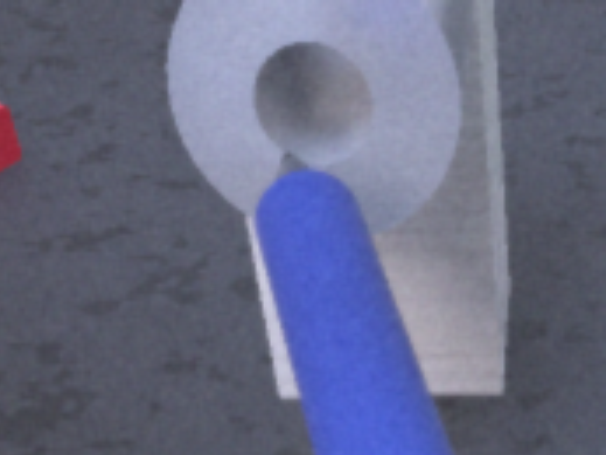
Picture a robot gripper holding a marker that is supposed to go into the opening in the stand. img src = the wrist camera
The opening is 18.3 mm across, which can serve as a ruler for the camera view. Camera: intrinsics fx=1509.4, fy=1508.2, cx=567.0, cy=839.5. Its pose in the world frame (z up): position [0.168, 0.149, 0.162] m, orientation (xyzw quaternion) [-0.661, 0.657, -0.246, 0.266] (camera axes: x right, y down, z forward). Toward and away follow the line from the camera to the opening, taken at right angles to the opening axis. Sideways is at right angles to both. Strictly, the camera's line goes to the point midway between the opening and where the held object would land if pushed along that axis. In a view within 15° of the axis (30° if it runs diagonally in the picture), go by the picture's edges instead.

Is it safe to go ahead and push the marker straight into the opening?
Not yet. Swing the marker's tail end 14° left and 6° farther from the camera, pivoting on its leading end. Move the marker 1.5 mm right and 6.3 mm closer to the camera. Then slide it straight in.
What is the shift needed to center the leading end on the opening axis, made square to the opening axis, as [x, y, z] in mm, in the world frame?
[0.0, -4.0, 5.1]
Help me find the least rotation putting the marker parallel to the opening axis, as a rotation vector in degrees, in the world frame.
[0, 0, -15]
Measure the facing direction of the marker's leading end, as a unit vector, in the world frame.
[0.96, 0.27, 0.01]
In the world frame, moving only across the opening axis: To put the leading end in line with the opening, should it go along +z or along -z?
+z
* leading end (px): (287, 157)
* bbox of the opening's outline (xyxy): [253, 41, 373, 164]
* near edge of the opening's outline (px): (331, 47)
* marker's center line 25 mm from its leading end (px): (311, 230)
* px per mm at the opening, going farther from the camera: 6.5
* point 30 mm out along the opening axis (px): (287, 192)
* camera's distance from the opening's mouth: 26.0 cm
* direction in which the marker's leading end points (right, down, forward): [-0.26, -0.71, 0.65]
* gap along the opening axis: 6.5 mm
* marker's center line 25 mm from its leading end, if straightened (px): (264, 233)
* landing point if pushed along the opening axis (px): (293, 139)
